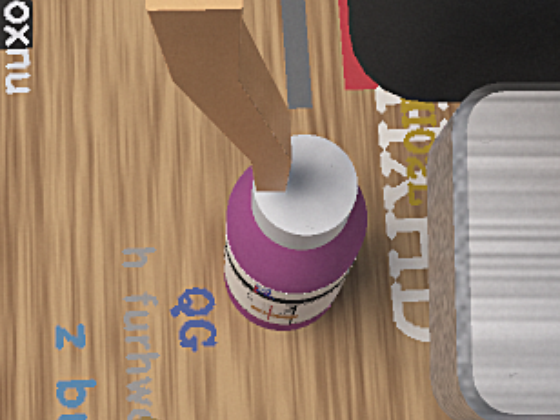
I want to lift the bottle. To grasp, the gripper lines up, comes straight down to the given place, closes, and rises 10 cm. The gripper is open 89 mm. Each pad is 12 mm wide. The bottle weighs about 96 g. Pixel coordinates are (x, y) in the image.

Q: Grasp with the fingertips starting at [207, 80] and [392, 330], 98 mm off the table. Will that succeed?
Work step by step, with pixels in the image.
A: Way in: clear.
The fingers overlap it by 19 mm from their tips.
Width at the pads: 27 mm
Once gripped, the pads press on it head-on.
Weight: about 96 g
Center of mass: [290, 240], 1 mm horizontally from the middle of where it's gripped
The pads can hold that.
Answer: Yes.
